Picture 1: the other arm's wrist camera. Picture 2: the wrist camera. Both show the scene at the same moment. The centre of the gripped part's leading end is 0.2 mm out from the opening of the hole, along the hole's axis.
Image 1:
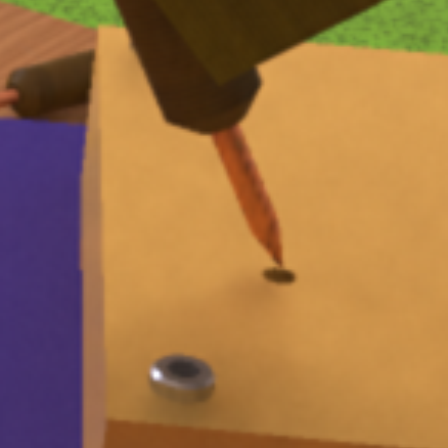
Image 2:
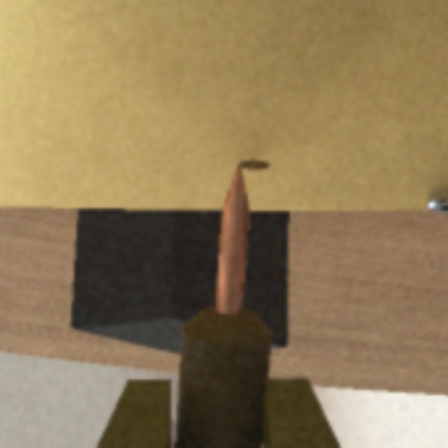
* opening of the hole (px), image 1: [279, 275]
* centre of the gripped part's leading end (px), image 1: [281, 265]
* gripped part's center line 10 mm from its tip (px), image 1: [237, 159]
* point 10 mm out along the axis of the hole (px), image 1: [297, 164]
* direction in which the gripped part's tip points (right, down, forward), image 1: [0.41, 0.87, 0.28]
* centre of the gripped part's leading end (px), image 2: [239, 166]
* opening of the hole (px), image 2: [254, 165]
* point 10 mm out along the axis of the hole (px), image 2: [252, 273]
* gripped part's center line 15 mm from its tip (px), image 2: [227, 327]
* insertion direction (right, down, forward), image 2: [0.03, -0.91, 0.41]
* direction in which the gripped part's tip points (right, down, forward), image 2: [0.06, -1.00, -0.07]
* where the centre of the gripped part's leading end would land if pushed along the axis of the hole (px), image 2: [239, 164]
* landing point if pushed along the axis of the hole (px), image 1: [280, 268]
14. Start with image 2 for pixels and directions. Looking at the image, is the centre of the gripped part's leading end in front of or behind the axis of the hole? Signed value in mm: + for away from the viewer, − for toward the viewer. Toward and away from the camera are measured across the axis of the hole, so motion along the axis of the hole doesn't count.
0
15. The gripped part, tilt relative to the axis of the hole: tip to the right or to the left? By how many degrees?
right, 3.0 degrees
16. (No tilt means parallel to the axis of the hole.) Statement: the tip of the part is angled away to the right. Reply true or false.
true
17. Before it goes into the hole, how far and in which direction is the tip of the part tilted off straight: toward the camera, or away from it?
28.0° toward the camera
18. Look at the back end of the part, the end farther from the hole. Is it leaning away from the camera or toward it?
Away
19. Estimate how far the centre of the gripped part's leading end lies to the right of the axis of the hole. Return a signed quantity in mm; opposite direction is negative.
-1
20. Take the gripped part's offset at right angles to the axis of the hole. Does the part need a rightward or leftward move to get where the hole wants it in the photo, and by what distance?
Rightward, 1 mm
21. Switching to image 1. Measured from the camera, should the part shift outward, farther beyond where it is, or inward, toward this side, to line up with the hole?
Inward
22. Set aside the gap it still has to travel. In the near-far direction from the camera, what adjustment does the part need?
Move it nearer the camera.
